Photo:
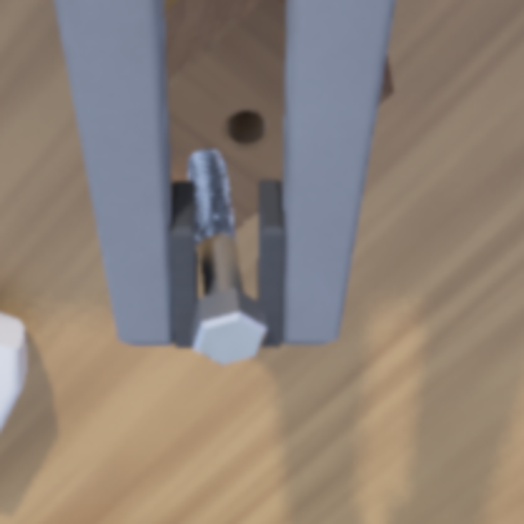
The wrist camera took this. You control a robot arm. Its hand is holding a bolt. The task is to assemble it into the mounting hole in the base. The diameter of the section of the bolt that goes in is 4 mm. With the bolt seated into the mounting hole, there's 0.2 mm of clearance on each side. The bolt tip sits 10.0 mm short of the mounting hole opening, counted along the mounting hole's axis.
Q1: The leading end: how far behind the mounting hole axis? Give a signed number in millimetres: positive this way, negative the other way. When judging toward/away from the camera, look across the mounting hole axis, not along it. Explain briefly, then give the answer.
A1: Leading end at [205, 162], mounting hole at [246, 130]
Gap along the axis ≈ 10.0 mm
Pushed straight in, it lands at [206, 112]
Its miss has a component of 17.7 px toward the viewer
Scale that way ≈ 7.77 px/mm
Offset = 17.7 / 7.77 = 2.3 mm
Answer: -2.3
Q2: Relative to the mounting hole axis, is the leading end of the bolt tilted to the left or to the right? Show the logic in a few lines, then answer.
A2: Leading end at [205, 162]
20 mm back along its center line: [224, 299]
If it were straight, that would be at [204, 280]
The difference has a component of 19.9 px to the right
At about 10.56 px/mm, that's 19.9 / 10.56 = 1.9 mm
Its rear end leans asin(1.9 / 20) = 5° that way, so its leading end points to the left
Answer: left
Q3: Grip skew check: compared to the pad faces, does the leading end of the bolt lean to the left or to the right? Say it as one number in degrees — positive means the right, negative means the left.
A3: -5
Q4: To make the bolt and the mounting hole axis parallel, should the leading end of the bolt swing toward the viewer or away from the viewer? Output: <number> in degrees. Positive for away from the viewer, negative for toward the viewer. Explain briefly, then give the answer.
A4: Leading end at [205, 162]
20 mm back along its center line: [224, 299]
If it were straight, that would be at [204, 280]
The difference has a component of 20.9 px away from the viewer
At about 8.27 px/mm, that's 20.9 / 8.27 = 2.5 mm
Its rear end leans asin(2.5 / 20) = 7° that way, so its leading end points toward the viewer
Answer: +7
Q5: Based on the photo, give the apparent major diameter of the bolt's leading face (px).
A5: 38 px
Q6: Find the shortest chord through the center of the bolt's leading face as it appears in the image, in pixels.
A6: 29 px
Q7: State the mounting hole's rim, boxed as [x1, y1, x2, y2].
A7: [226, 112, 266, 147]
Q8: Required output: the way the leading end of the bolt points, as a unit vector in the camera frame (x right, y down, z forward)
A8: [-0.10, -0.74, 0.67]
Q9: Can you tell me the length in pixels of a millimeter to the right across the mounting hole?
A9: 9.0
